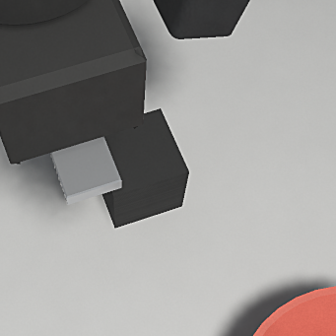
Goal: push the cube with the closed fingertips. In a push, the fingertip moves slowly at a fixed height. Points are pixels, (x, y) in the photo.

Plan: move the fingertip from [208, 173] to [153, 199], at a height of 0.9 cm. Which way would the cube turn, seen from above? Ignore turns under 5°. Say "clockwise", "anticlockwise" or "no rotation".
clockwise

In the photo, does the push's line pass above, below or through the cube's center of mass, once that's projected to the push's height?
Below it

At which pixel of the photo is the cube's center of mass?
[137, 170]
